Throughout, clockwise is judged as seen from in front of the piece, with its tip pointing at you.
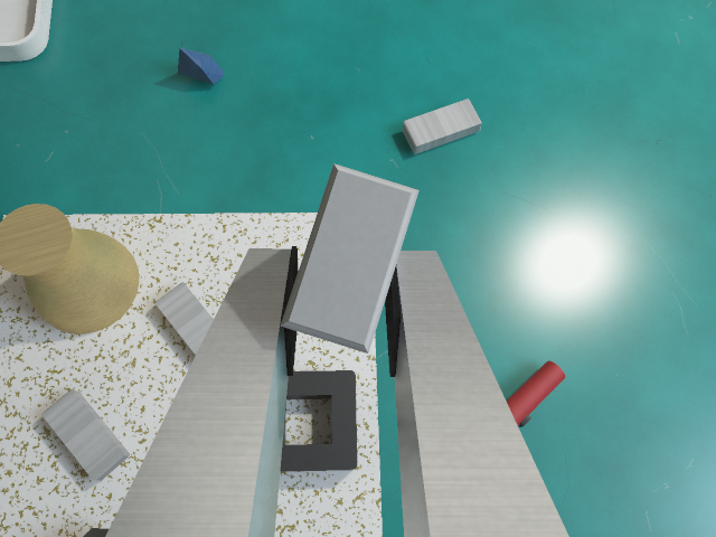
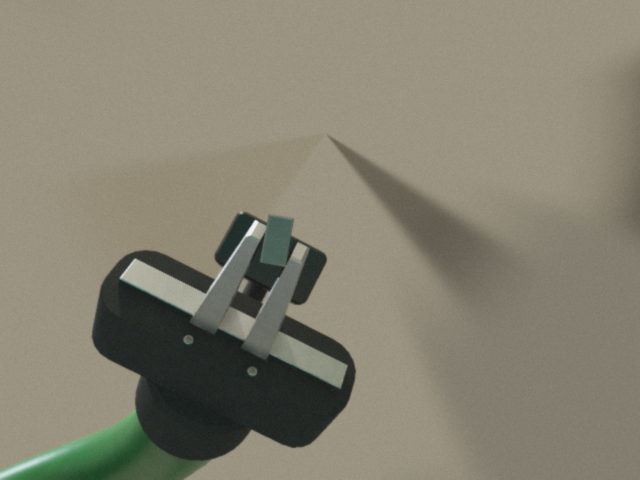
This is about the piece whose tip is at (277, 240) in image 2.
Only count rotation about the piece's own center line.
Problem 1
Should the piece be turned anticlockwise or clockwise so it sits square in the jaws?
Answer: Clockwise

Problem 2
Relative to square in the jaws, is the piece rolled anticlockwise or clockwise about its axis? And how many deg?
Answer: Anticlockwise, 17 deg
